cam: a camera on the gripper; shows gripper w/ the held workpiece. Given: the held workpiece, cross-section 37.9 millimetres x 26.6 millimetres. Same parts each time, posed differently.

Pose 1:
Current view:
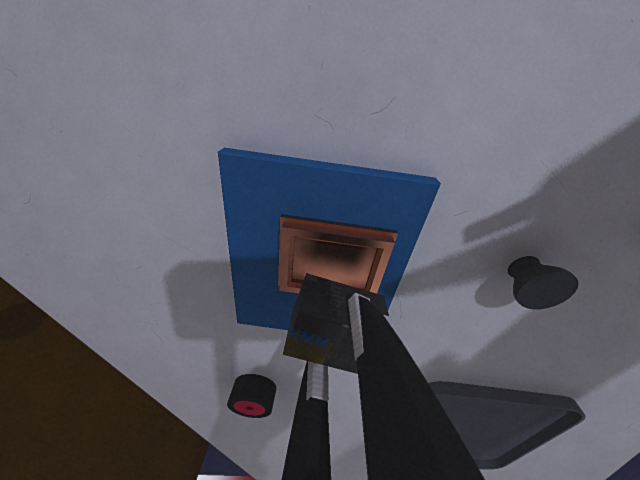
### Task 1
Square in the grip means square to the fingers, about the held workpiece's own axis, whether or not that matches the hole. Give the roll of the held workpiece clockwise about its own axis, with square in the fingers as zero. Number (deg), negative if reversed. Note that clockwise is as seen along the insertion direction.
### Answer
-12
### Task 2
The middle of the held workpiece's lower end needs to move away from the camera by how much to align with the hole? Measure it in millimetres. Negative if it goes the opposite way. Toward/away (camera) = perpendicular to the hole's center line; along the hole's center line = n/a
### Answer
-8.1
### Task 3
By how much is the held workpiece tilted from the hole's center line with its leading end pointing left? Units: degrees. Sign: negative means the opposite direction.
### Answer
0

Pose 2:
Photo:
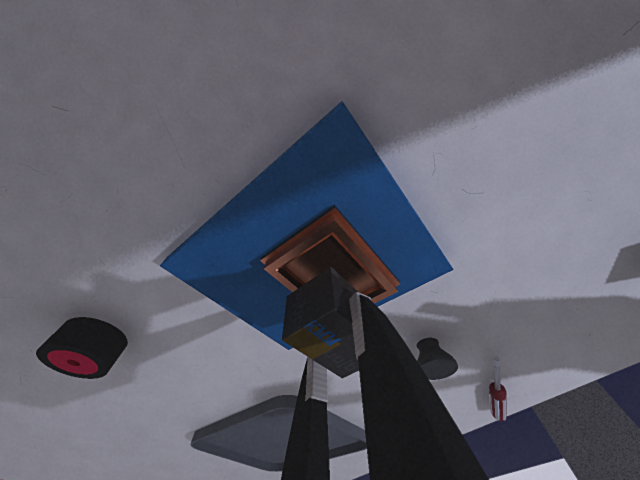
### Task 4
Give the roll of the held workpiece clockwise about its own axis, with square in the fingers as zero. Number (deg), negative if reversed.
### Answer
20
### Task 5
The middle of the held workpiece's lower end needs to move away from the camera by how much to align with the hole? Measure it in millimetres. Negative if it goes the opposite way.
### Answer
-6.7
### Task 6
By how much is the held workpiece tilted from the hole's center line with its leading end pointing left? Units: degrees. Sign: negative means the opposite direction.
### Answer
2

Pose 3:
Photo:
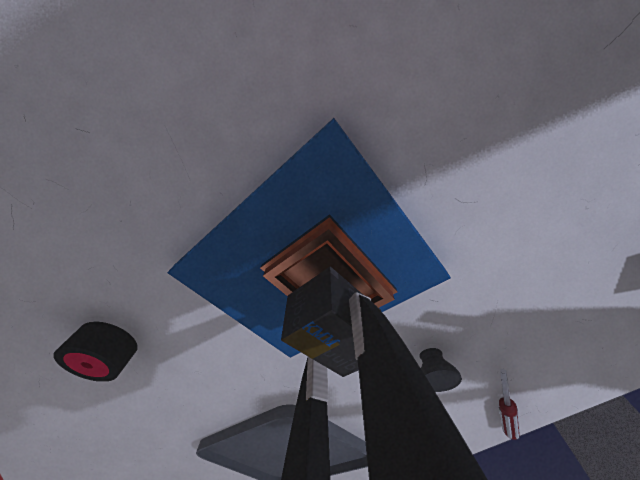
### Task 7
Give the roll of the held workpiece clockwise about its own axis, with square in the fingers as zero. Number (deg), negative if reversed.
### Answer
18
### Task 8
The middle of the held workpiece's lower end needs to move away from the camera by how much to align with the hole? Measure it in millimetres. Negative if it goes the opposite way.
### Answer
-1.1
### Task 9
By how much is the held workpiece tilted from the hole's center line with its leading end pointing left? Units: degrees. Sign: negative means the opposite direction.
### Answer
2

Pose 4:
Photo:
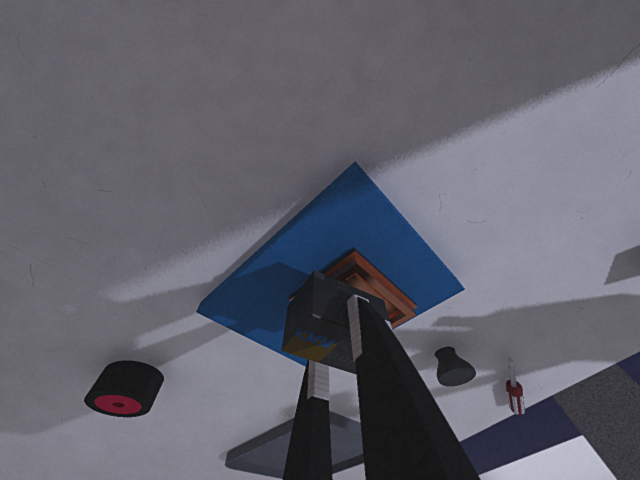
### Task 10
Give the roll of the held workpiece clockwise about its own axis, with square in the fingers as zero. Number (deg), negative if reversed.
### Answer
0
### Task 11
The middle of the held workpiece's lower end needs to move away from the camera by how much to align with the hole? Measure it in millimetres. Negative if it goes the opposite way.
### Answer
18.2
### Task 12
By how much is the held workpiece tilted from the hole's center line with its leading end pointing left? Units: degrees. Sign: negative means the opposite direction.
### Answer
-3

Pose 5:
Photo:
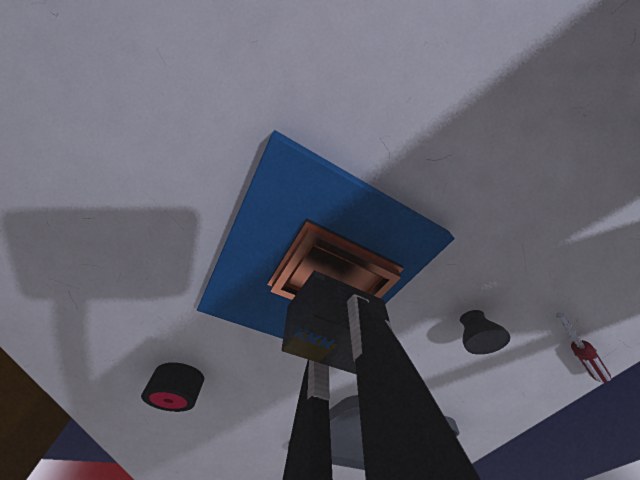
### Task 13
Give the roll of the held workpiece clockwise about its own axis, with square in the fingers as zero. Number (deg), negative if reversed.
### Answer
0
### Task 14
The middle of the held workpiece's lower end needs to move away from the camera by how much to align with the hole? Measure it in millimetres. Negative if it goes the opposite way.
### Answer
0.0
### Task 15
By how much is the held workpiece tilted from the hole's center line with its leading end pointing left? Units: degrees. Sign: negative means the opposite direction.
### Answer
0

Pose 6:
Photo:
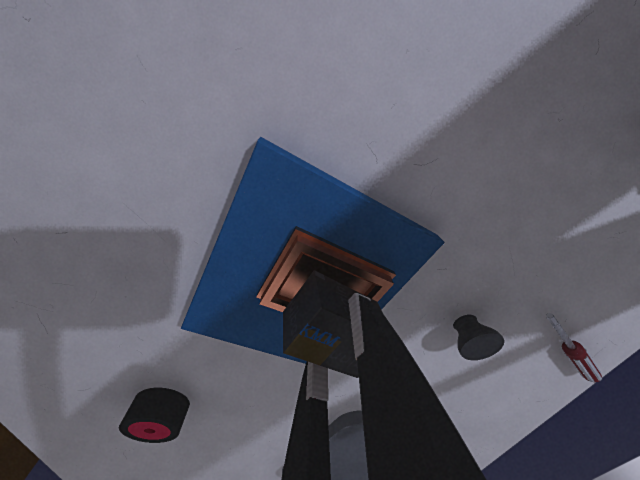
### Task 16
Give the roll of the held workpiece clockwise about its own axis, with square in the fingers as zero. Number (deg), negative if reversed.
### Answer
6
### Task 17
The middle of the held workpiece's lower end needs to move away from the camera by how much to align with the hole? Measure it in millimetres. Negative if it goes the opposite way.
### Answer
-1.8
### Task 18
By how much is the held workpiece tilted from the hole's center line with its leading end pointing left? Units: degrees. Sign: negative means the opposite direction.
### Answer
5

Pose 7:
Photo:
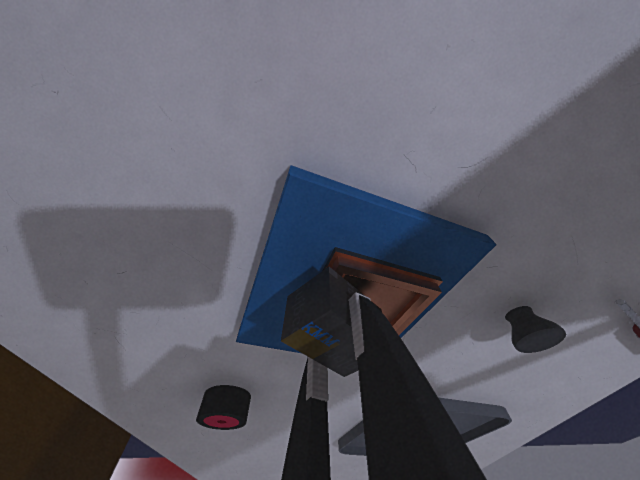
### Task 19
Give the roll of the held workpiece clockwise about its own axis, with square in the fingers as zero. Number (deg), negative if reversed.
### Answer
17
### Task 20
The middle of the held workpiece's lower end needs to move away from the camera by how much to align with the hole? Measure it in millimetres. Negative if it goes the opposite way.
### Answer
9.6
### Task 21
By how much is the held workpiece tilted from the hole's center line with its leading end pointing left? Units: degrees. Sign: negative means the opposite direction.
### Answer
-1

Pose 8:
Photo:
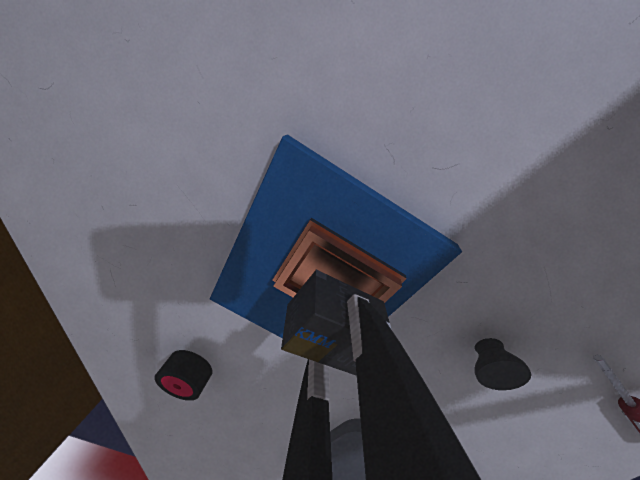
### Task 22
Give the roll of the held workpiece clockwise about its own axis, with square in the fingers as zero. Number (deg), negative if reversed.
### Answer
2
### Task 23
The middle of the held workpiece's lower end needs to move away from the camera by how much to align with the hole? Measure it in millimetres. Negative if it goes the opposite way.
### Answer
1.1
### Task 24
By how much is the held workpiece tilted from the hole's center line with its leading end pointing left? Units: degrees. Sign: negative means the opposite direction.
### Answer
10
